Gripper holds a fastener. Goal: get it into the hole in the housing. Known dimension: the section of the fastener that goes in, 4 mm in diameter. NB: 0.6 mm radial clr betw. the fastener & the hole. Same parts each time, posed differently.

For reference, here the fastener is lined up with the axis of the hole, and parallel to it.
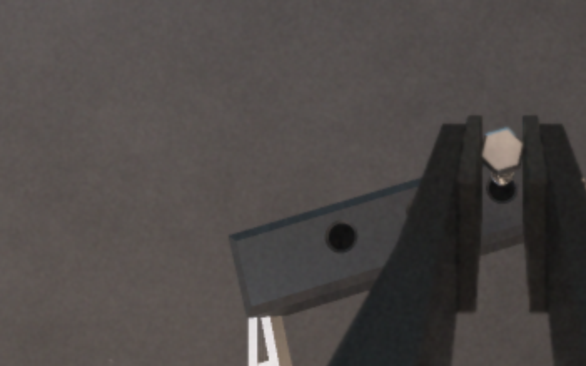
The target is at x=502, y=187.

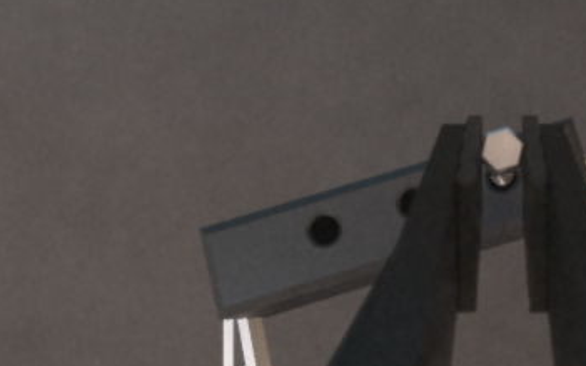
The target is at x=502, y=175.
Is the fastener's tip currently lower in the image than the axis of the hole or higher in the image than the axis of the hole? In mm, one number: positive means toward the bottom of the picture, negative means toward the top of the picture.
0

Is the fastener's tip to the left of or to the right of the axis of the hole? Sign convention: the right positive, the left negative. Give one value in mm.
0

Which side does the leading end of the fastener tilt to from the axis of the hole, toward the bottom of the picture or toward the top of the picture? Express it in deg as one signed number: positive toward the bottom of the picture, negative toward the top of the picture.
0

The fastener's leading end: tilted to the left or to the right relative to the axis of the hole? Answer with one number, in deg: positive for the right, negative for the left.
0
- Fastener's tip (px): x=502, y=174

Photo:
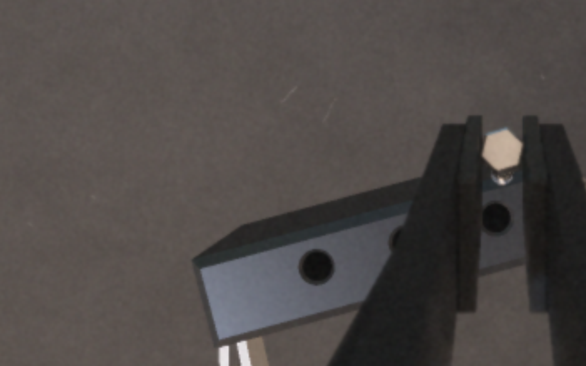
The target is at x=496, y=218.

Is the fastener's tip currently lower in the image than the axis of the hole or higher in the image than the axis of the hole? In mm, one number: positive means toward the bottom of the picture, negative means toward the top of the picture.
-8

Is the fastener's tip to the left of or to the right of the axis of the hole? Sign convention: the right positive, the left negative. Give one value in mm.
1

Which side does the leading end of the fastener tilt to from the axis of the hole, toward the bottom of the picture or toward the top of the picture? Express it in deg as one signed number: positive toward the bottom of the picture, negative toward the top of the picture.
14

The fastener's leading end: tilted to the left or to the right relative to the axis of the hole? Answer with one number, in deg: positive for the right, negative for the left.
1
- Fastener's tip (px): x=502, y=174

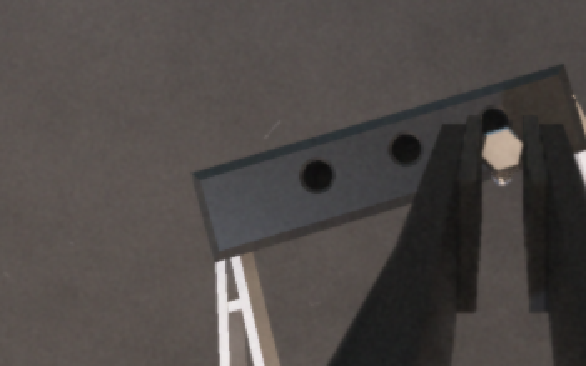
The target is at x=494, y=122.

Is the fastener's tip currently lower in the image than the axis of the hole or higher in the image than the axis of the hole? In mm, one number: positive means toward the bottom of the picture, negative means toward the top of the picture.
9

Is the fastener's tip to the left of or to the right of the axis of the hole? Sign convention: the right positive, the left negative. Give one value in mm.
1

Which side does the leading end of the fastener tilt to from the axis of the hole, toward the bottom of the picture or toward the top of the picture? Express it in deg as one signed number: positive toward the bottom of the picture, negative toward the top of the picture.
8

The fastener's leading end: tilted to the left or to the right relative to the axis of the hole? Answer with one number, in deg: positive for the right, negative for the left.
2
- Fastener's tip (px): x=502, y=174

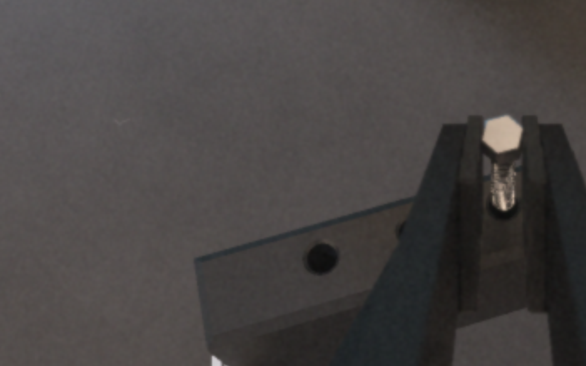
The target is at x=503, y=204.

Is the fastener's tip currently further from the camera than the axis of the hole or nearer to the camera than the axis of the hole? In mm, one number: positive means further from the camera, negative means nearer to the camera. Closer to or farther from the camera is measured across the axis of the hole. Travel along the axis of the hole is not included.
0

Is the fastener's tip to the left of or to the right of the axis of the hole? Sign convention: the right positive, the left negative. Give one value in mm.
0

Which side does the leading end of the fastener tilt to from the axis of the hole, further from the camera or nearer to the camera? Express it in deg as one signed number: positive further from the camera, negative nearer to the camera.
0

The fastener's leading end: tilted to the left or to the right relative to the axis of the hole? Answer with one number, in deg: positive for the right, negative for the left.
0
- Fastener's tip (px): x=503, y=200

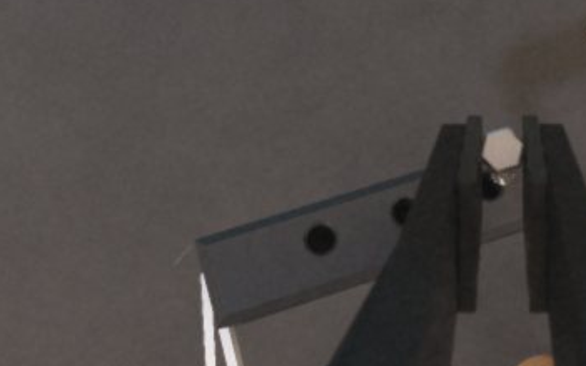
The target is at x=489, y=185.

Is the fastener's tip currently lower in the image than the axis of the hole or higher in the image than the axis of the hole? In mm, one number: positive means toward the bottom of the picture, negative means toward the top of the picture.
0

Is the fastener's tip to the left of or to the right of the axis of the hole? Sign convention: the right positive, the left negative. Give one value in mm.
0

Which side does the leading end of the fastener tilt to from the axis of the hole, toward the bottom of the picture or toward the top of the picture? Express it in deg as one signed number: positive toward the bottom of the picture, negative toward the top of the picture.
-1

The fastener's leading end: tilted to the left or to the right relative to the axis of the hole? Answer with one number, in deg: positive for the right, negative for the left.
10
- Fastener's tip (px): x=502, y=174

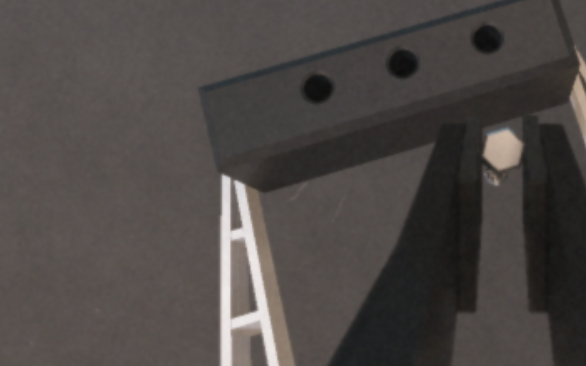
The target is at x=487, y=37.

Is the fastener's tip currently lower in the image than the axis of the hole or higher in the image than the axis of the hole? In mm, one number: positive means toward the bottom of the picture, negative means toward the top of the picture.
26

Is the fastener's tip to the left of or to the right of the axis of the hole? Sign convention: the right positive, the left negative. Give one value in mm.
2

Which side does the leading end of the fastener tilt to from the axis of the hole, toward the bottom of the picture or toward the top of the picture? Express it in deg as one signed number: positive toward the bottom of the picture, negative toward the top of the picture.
0

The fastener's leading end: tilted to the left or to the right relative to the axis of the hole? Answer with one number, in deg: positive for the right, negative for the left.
-2
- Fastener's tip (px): x=496, y=174

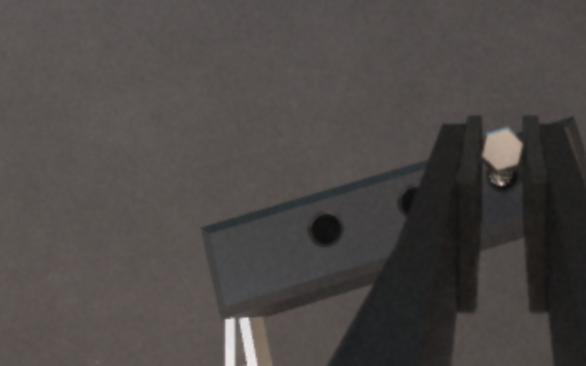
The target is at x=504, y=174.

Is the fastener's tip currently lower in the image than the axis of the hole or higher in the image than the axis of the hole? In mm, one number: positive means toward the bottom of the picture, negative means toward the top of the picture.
0

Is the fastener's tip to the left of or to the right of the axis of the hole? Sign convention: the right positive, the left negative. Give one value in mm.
-1

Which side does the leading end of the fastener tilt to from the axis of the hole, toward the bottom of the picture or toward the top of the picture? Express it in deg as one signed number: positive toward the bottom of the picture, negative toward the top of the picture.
0

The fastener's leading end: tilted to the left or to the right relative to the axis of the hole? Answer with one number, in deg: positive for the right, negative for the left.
-1
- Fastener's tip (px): x=500, y=174
